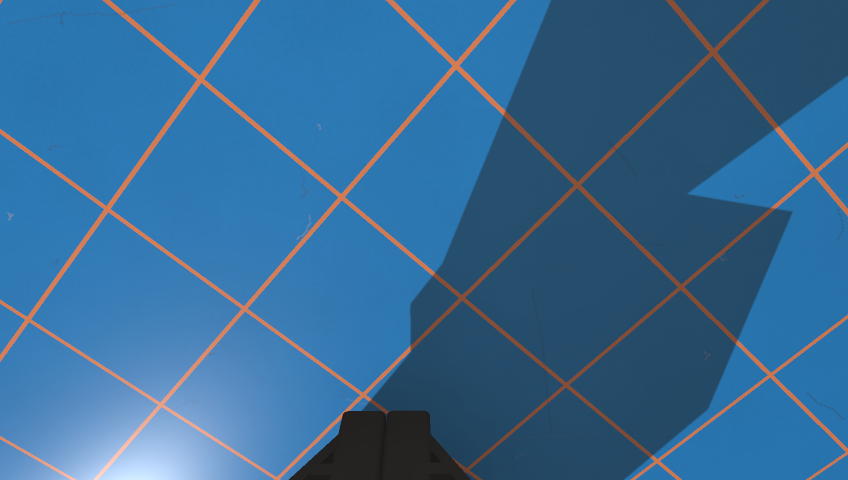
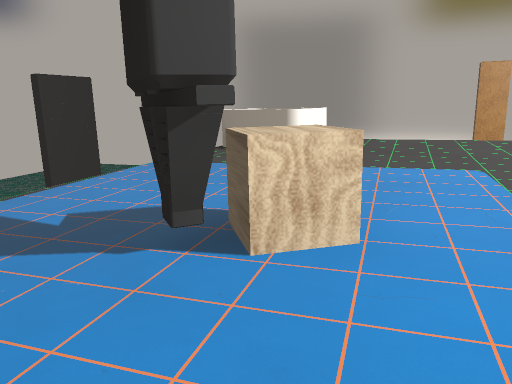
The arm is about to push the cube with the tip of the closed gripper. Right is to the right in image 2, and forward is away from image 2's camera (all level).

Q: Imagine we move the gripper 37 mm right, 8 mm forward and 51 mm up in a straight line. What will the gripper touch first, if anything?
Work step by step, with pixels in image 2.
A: Path of the gripper's tip: (182, 220) to (262, 101)
Height above the table: 13 mm to 64 mm
After 28 mm, a finger hits the cube at (245, 134).
Answer: The cube
